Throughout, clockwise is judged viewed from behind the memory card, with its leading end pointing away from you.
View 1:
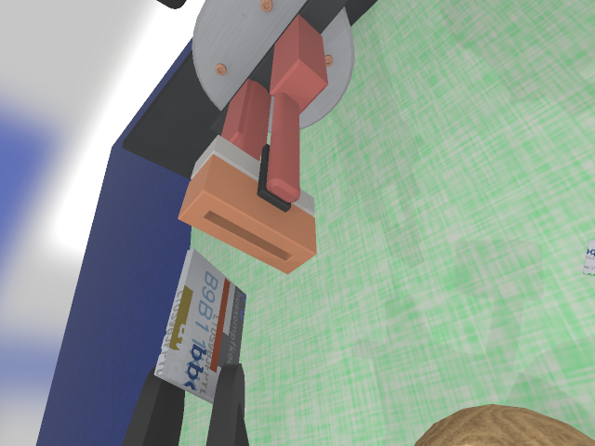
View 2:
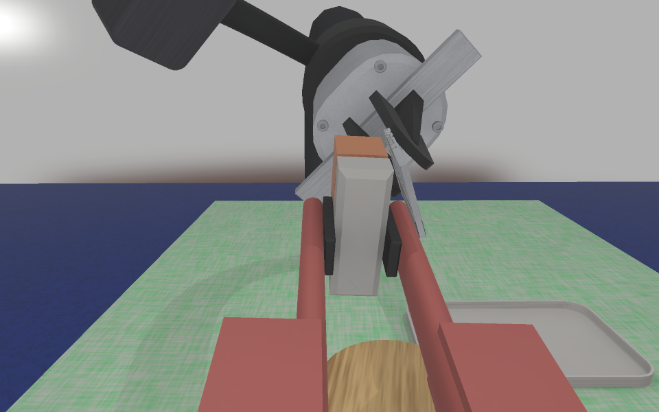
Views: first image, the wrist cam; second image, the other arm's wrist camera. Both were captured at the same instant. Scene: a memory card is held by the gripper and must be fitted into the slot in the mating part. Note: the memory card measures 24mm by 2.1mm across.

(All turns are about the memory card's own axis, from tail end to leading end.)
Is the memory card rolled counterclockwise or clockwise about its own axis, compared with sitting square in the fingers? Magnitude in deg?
28° counterclockwise

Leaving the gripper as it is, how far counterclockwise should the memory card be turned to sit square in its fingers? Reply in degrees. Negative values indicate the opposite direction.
-28
